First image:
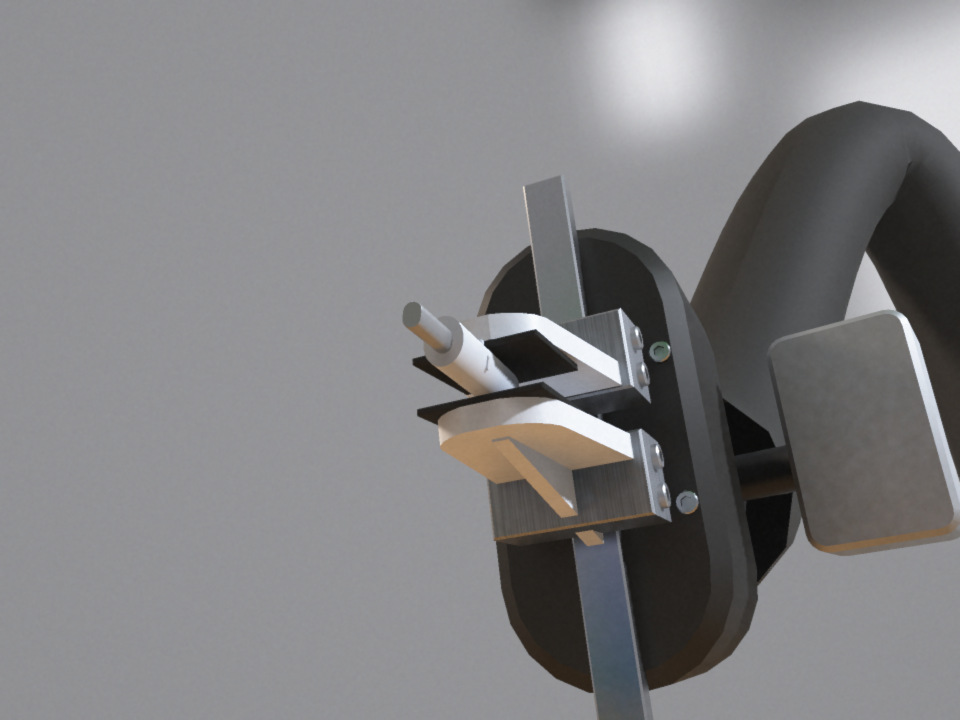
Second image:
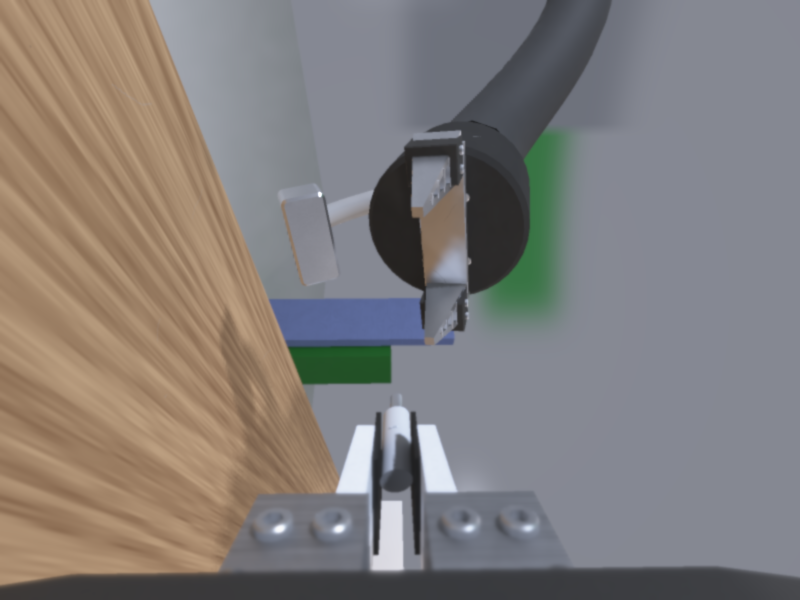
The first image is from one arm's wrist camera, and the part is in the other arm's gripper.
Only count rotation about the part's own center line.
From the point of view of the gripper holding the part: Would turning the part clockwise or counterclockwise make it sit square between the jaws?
Clockwise
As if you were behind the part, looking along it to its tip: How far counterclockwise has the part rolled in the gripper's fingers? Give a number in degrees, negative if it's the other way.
13
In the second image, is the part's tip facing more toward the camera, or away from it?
Away
